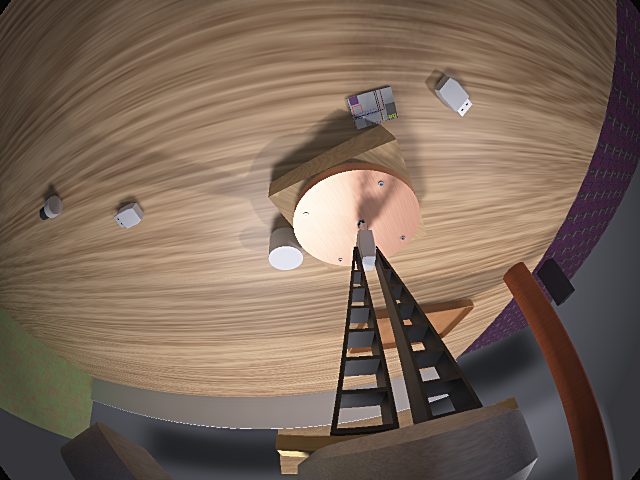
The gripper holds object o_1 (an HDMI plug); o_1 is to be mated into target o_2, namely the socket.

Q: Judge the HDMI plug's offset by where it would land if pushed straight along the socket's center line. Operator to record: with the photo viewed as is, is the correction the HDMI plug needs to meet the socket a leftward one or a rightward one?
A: Rightward
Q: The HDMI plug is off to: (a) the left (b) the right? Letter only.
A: a
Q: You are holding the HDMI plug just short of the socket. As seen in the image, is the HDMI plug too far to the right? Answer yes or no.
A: No
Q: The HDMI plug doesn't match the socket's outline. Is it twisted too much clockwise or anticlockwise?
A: clockwise
